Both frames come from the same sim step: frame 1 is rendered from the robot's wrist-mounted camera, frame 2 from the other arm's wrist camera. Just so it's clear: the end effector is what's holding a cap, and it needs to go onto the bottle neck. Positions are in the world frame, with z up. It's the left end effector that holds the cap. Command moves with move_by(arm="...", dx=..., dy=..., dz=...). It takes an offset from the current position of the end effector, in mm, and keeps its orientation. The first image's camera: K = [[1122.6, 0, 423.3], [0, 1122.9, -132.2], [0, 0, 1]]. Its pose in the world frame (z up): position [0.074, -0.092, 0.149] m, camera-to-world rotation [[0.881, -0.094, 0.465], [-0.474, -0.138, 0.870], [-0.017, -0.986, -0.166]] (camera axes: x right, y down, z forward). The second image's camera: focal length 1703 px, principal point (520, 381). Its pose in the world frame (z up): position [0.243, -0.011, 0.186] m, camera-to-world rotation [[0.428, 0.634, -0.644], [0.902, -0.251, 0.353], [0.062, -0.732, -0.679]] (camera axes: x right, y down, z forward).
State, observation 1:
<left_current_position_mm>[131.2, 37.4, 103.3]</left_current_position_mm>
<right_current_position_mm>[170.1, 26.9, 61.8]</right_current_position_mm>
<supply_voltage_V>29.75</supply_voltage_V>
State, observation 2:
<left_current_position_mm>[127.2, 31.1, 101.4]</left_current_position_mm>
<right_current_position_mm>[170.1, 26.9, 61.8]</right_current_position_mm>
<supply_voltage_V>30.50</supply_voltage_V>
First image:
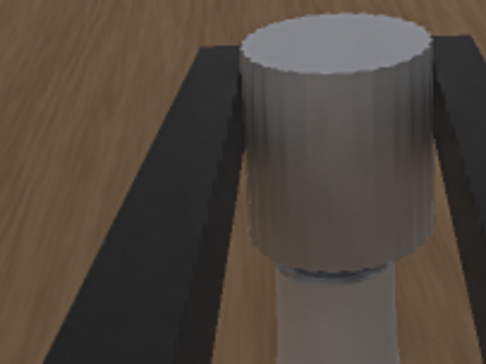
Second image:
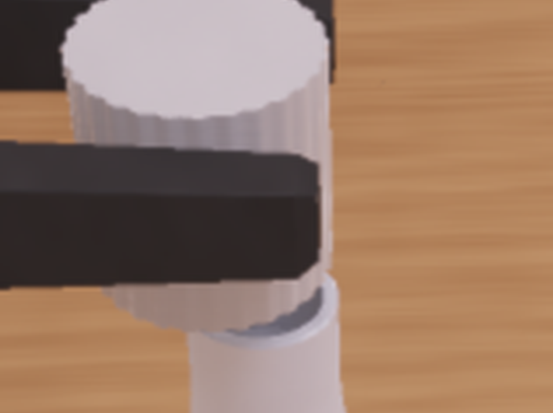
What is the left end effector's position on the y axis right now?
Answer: 31.1 mm
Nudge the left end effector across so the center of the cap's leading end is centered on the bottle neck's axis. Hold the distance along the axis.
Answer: move_by(arm="left", dx=0.7, dy=4.2, dz=0.0)
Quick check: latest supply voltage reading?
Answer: 30.50 V
